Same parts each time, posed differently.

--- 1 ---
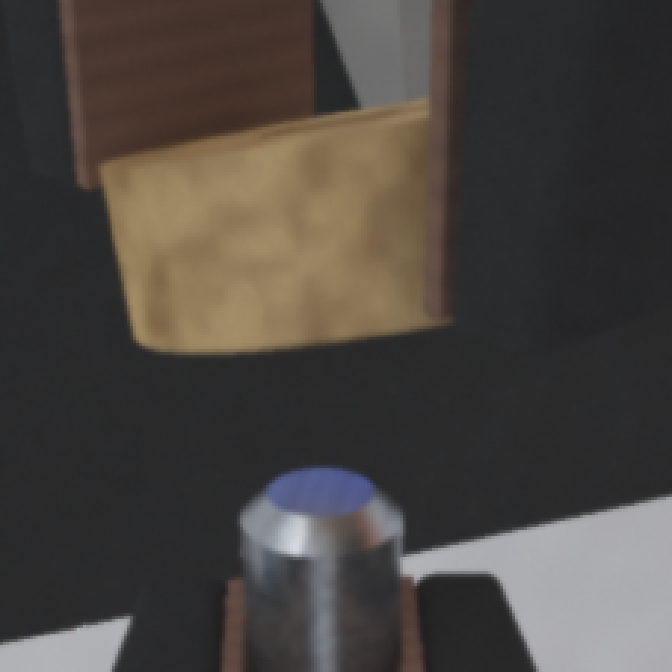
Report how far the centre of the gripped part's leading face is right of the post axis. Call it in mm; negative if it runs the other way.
+3.8
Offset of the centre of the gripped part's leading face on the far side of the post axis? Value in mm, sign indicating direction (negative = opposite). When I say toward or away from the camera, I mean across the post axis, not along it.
+0.8

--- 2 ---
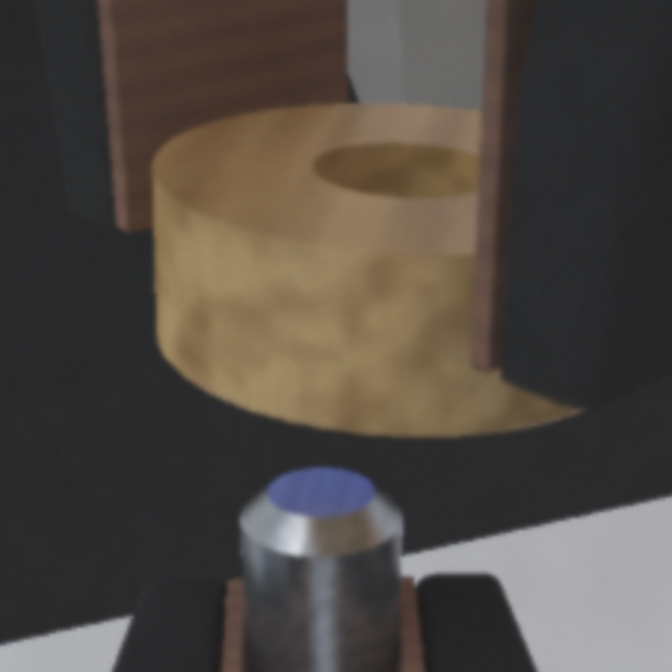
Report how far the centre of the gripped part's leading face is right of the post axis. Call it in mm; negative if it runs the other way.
+5.3
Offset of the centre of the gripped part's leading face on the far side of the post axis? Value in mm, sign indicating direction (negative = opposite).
+1.2

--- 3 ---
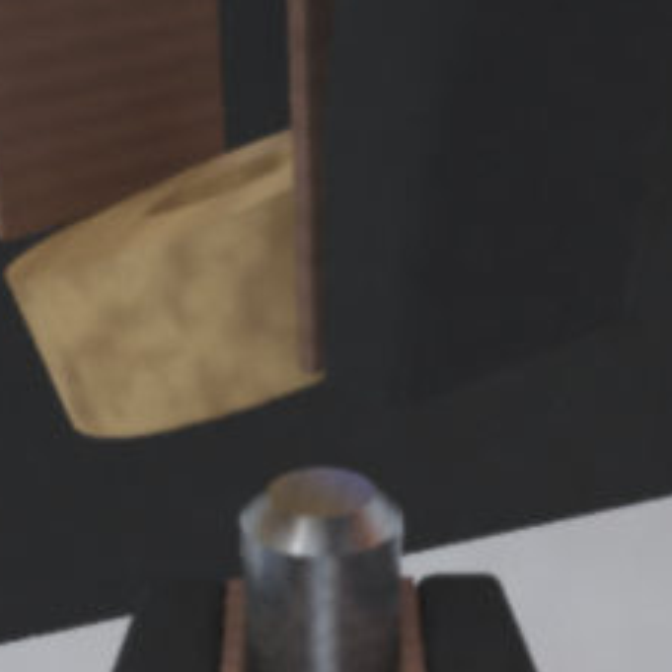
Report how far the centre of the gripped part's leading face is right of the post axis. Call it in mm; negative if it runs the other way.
-2.3
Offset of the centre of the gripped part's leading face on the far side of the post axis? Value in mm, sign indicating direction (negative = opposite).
+5.1

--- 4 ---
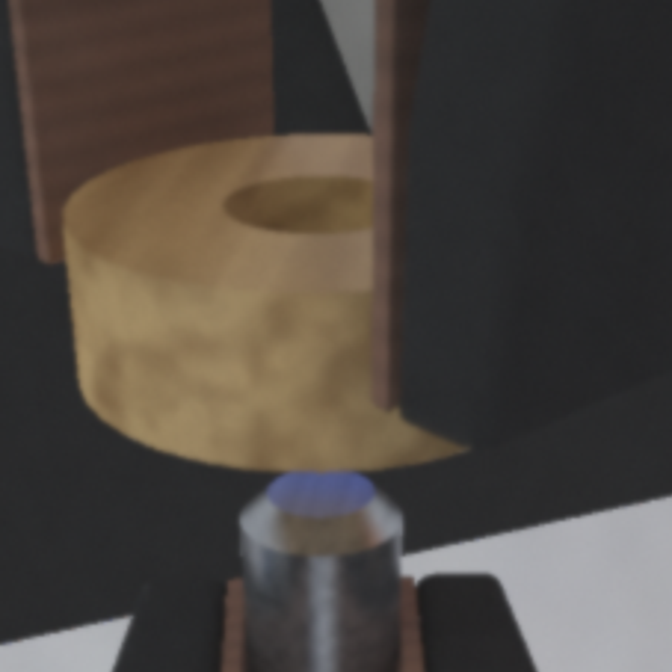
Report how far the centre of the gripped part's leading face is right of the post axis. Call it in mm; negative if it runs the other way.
0.0
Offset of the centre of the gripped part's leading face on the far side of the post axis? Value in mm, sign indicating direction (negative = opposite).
0.0
